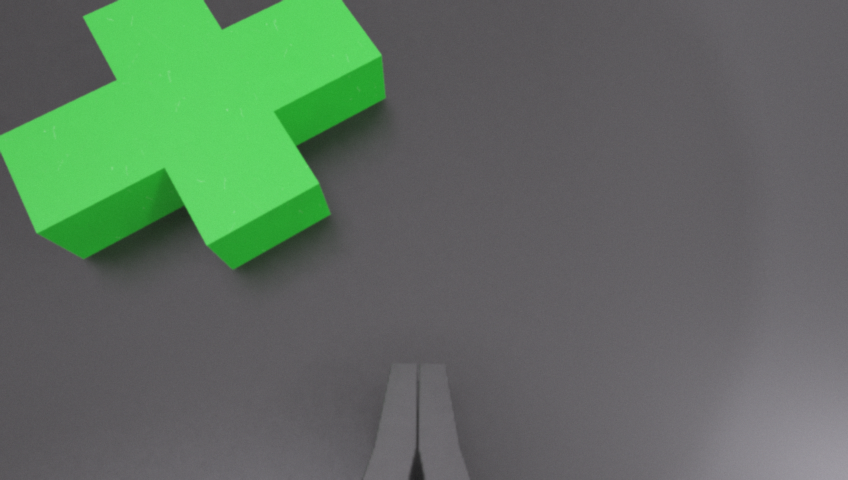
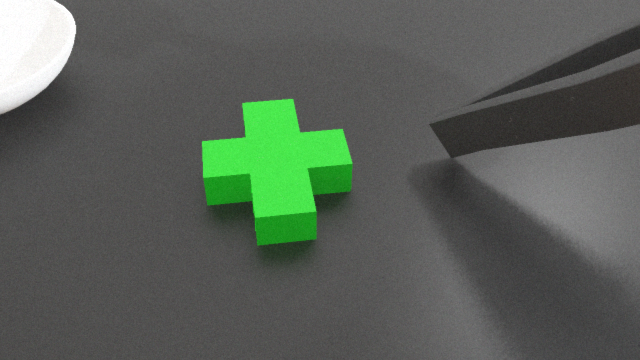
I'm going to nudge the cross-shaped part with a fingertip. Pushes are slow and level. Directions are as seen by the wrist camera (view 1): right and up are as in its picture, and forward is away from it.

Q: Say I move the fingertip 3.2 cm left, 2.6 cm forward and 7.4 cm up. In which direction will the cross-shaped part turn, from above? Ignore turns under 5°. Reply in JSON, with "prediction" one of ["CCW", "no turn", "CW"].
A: {"prediction": "CCW"}

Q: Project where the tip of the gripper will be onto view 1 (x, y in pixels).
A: [294, 91]

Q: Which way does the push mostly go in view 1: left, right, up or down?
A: up

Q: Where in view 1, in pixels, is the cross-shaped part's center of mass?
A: [207, 116]

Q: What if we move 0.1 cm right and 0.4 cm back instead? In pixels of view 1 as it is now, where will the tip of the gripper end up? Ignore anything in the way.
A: [422, 410]
